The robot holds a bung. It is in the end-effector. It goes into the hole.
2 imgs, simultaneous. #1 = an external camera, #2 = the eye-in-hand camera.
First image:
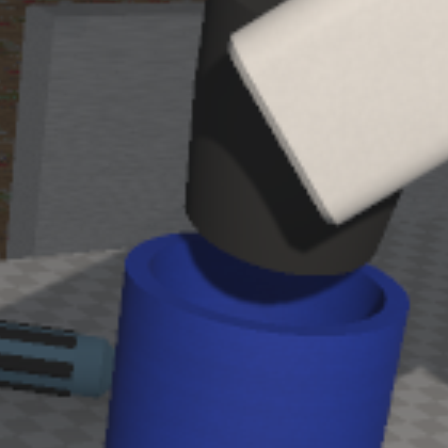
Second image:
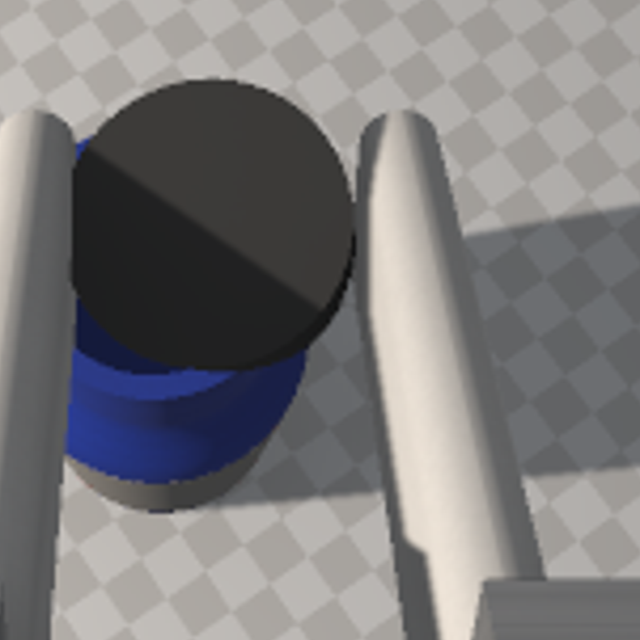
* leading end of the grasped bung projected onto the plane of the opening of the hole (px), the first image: (277, 251)
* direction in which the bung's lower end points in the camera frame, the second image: [0.18, 0.19, 0.96]
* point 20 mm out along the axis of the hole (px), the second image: (149, 214)
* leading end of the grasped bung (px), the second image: (245, 264)
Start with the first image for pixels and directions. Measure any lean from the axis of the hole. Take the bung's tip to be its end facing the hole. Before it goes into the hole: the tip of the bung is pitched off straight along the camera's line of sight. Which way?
Away from the lens
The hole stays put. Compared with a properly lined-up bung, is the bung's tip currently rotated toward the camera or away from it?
The tip is rotated 10° away from the camera.
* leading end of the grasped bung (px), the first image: (282, 222)
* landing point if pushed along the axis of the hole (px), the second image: (244, 271)
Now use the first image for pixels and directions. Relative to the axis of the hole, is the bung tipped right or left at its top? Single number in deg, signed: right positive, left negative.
4
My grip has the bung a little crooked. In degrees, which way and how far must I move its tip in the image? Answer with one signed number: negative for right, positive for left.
-4°
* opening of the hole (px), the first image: (268, 280)
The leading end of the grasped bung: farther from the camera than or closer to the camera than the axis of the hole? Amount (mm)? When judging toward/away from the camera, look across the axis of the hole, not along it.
farther, 10 mm
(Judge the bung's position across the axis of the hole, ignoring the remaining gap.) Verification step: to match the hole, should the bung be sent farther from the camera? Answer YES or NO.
NO
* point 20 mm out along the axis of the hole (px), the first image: (295, 99)
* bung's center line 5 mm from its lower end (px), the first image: (291, 182)
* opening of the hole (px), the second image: (152, 257)
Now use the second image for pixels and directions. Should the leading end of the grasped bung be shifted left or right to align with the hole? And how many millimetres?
left, 10 mm
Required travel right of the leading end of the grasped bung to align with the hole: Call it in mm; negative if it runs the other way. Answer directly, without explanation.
-10
